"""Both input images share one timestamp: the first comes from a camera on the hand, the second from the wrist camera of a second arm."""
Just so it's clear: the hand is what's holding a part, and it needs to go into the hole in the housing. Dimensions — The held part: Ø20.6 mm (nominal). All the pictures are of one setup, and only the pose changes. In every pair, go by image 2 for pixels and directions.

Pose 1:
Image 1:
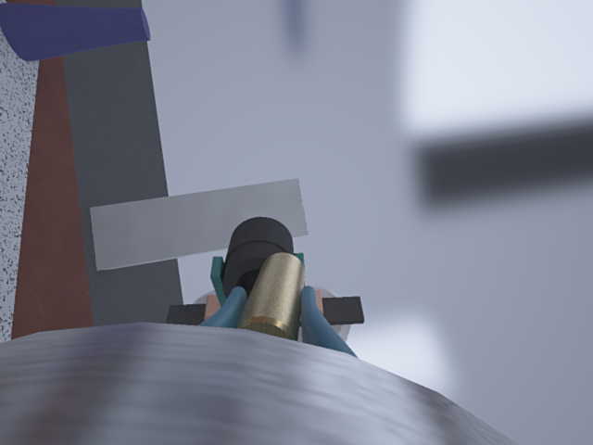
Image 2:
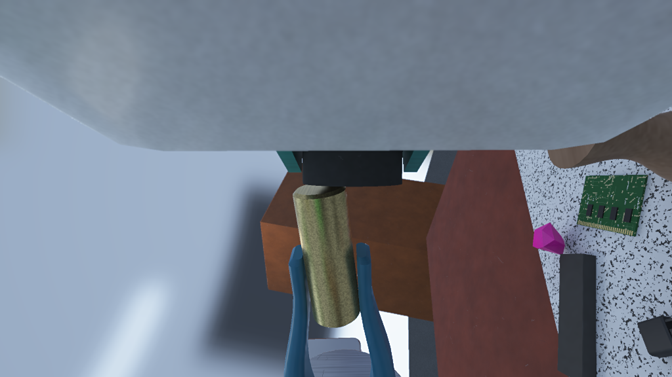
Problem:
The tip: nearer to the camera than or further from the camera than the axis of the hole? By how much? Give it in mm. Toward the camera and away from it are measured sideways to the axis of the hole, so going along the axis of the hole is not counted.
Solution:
10.3 mm further

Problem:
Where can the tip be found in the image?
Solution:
(318, 187)

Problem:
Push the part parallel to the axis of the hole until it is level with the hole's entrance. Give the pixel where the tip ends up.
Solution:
(318, 181)

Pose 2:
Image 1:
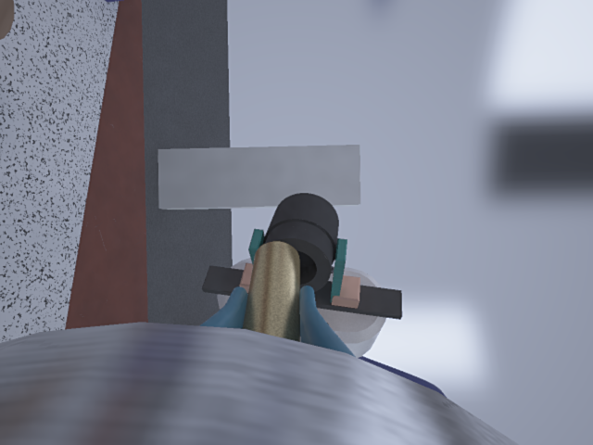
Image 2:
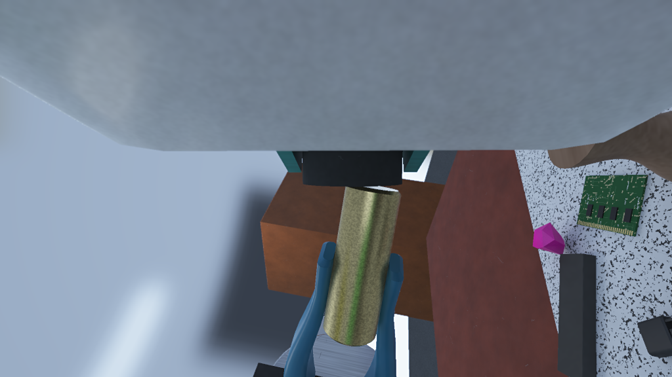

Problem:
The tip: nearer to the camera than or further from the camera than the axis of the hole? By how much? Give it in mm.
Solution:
6.3 mm further

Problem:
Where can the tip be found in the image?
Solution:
(373, 186)

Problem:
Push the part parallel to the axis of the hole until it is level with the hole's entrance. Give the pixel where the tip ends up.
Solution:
(373, 182)

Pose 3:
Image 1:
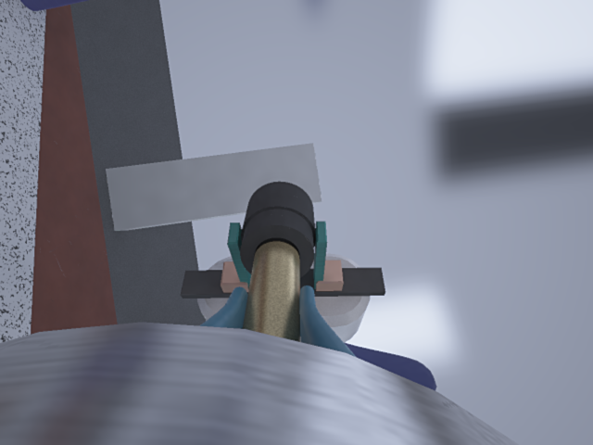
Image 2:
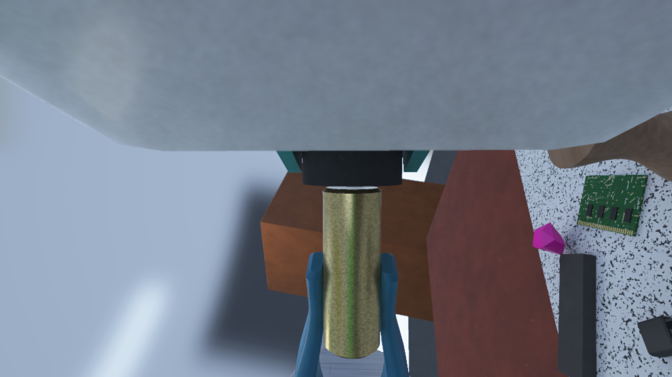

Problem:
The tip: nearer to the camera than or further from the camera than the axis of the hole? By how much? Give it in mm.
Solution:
0.0 mm

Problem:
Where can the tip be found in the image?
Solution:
(352, 187)

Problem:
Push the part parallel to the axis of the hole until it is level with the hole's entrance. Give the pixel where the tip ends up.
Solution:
(352, 183)

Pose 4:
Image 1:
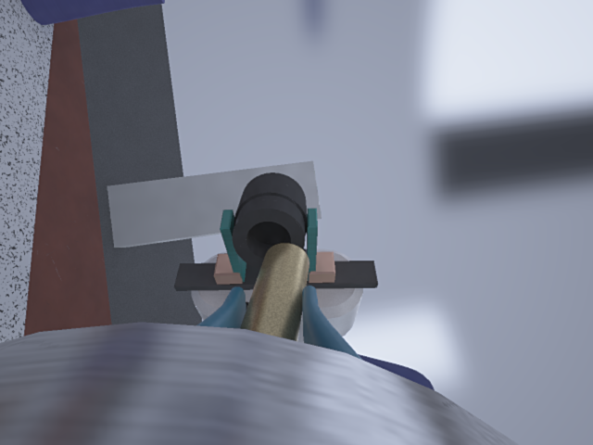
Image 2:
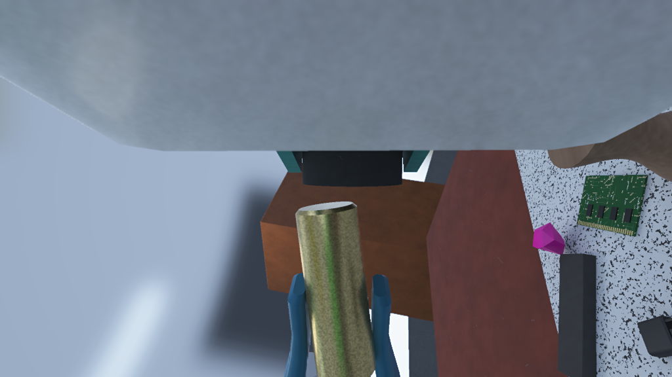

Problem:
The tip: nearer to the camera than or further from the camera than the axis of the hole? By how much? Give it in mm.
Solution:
5.8 mm nearer

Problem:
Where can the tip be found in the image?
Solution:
(325, 205)

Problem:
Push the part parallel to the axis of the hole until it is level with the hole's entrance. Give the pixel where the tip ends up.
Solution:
(325, 184)

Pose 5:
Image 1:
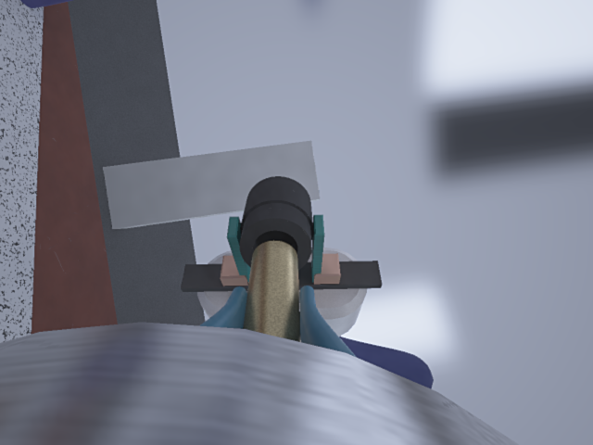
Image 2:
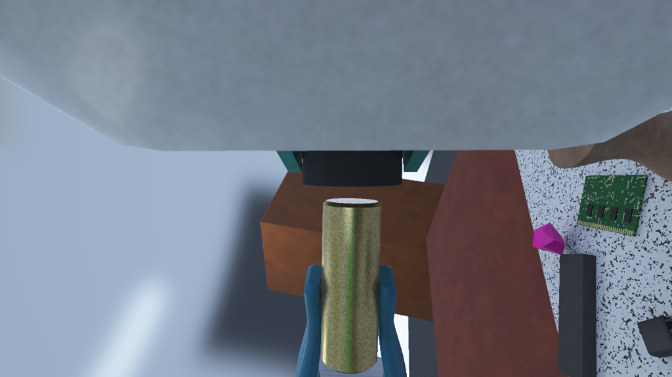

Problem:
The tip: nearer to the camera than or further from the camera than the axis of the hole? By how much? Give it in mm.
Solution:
0.1 mm nearer

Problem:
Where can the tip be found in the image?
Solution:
(352, 200)

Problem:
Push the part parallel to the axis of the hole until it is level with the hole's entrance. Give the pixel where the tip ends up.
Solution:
(352, 183)

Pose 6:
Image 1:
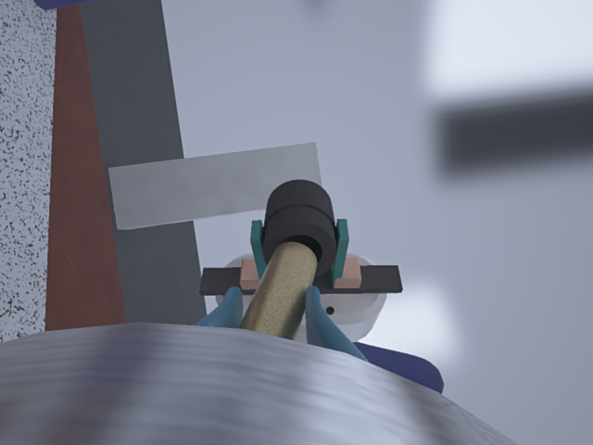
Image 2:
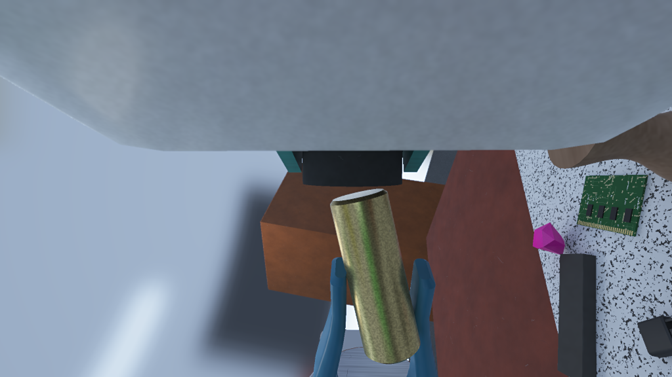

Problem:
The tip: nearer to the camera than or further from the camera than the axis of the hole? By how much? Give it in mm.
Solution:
0.1 mm nearer

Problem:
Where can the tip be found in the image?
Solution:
(357, 194)

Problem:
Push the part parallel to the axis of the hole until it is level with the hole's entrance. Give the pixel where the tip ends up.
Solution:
(357, 183)
